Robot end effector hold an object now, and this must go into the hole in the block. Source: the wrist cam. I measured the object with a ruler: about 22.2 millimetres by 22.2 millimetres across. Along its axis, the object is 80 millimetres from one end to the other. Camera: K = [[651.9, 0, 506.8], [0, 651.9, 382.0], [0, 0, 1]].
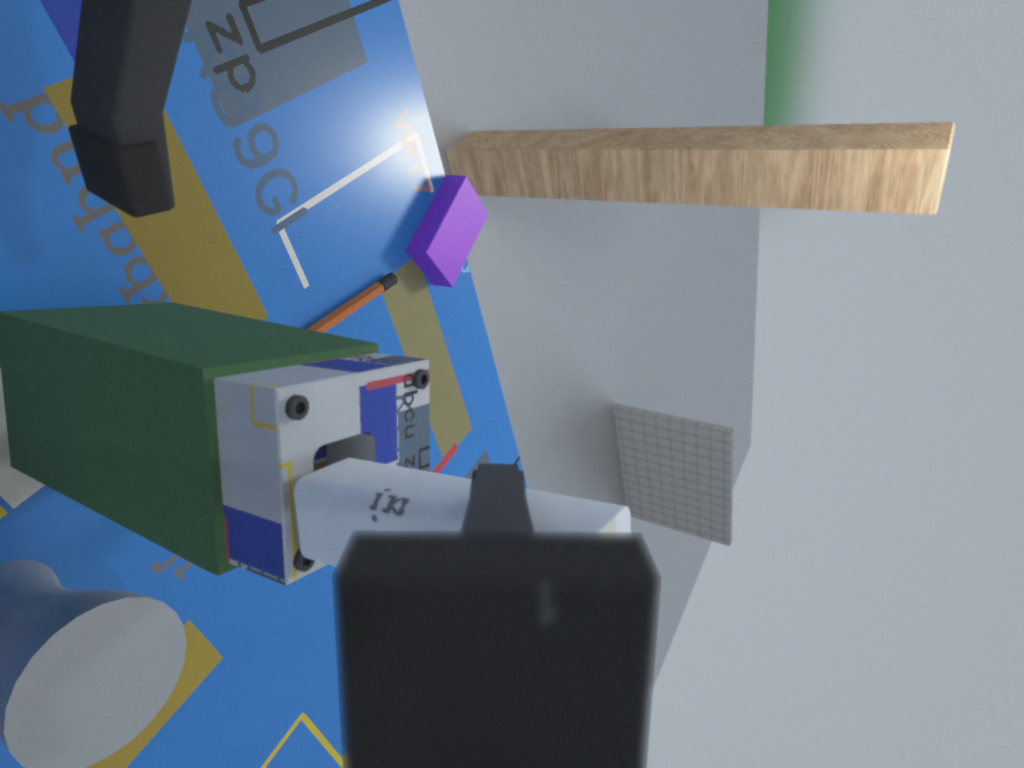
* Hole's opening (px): (346, 478)
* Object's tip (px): (330, 506)
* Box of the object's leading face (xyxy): [292, 454, 363, 562]
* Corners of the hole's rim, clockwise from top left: (312, 448), (374, 429), (376, 504), (316, 531)
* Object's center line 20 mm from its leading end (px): (387, 519)
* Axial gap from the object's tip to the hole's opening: 2.7 mm
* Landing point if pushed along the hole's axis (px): (323, 504)

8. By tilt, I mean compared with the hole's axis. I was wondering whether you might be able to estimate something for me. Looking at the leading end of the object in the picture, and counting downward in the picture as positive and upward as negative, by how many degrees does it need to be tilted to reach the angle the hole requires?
-2.3°

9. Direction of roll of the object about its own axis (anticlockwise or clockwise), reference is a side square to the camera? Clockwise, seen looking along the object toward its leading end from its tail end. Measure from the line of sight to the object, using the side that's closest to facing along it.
Anticlockwise

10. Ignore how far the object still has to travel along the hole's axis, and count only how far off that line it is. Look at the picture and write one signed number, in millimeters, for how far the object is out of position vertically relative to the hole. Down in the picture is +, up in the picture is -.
+8.4 mm

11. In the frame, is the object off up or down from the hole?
down

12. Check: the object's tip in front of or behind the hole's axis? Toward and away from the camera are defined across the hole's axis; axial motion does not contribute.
In front

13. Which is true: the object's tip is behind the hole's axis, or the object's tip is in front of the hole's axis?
In front
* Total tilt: 2.4°
